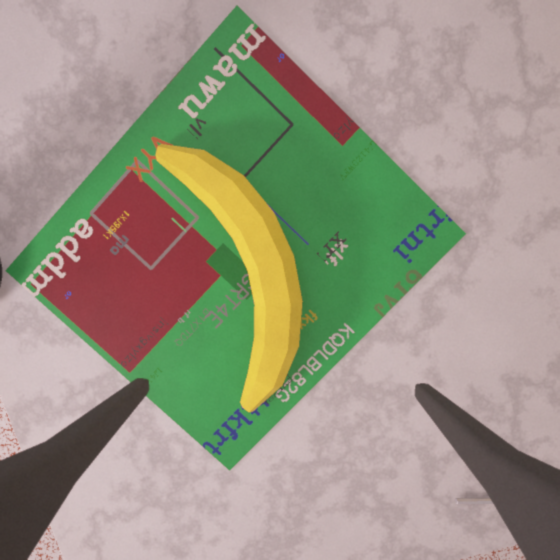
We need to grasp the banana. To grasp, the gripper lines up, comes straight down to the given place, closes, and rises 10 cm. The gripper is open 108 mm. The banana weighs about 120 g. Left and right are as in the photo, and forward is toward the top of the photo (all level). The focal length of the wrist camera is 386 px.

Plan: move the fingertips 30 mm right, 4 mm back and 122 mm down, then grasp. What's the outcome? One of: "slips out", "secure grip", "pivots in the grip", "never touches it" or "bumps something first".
secure grip
